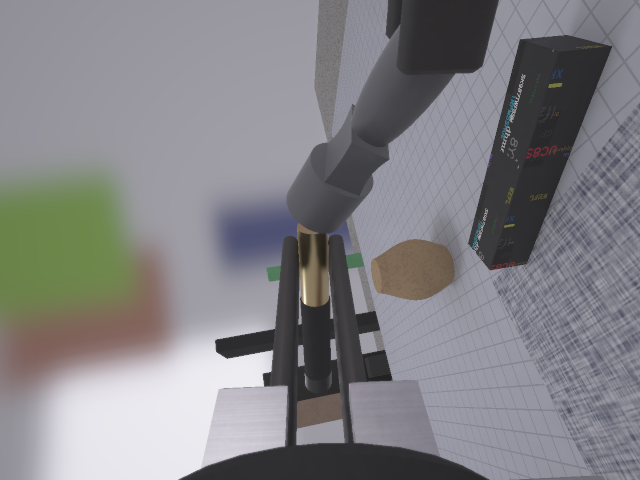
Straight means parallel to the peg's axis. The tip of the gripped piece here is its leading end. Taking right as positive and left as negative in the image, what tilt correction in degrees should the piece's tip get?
26°

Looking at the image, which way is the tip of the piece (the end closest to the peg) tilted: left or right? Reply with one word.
left

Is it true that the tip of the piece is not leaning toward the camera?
Yes

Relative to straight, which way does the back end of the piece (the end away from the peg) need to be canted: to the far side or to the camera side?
Far side

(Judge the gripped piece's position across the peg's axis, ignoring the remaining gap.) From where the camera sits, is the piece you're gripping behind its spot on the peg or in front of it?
In front

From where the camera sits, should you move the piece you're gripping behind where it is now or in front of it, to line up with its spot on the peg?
Behind

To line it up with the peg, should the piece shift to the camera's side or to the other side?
the other side

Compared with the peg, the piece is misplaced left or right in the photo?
Right

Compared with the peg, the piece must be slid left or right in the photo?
Left
